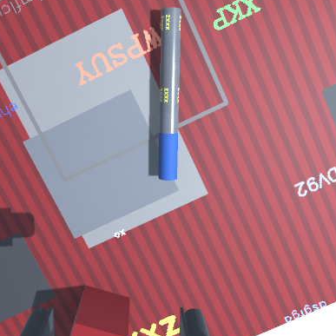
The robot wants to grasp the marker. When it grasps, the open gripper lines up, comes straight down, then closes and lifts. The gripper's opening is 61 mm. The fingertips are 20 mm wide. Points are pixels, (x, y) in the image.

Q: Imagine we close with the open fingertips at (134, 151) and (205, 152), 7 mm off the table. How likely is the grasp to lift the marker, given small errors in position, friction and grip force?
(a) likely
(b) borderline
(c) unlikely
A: a
